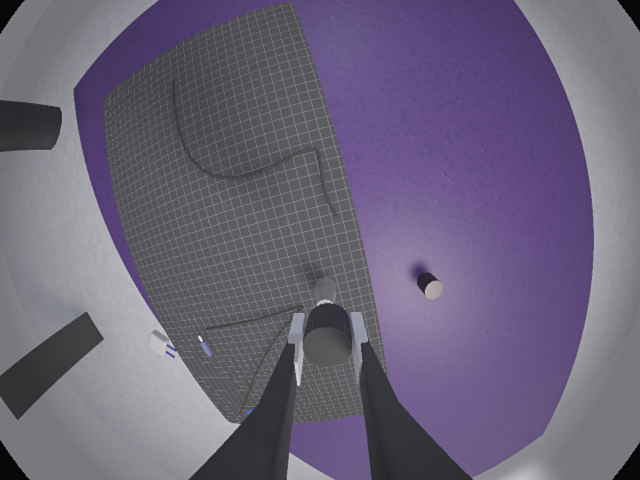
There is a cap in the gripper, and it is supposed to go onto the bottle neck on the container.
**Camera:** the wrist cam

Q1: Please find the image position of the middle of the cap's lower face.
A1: [328, 321]

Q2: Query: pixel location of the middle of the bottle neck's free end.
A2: [325, 307]

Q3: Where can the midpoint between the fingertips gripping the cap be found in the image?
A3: [327, 323]

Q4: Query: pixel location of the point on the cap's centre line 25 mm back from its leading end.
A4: [327, 345]

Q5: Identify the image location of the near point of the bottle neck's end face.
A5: [325, 299]

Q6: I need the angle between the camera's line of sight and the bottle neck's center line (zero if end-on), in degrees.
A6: 30°

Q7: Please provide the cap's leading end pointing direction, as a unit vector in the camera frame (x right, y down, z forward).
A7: [0.06, -0.14, 0.99]

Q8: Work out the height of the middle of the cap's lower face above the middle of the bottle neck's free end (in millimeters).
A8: 89 mm

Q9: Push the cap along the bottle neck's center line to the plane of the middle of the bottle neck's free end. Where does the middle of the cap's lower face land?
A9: [327, 267]

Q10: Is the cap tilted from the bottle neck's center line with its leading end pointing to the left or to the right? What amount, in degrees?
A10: right, 2°

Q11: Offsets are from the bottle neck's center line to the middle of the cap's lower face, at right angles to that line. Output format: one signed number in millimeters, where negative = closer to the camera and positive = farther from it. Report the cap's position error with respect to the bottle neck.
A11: -43

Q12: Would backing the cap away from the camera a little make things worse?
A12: No

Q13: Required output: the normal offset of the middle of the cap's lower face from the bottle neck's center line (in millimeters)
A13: 43 mm
